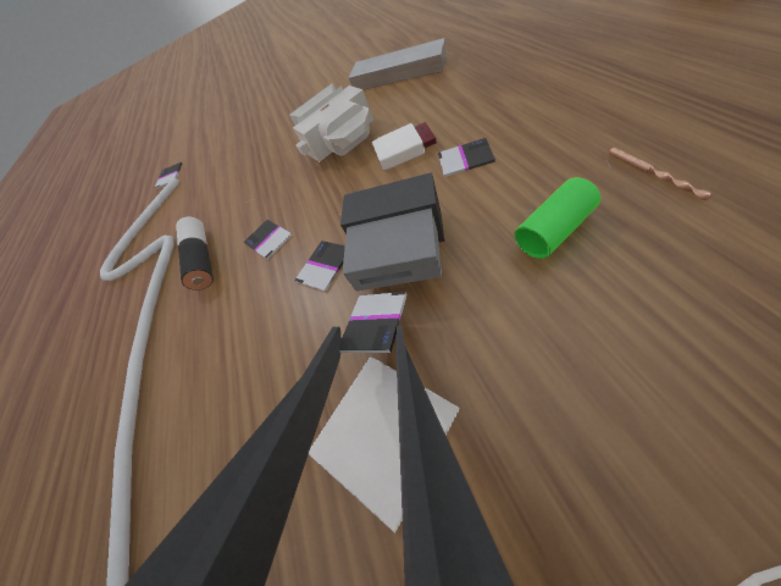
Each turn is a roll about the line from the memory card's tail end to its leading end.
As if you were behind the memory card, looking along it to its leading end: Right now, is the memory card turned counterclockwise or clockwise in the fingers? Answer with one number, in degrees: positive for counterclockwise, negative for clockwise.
20

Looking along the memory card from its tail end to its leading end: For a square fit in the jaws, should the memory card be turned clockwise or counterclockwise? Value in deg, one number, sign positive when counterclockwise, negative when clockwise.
-20
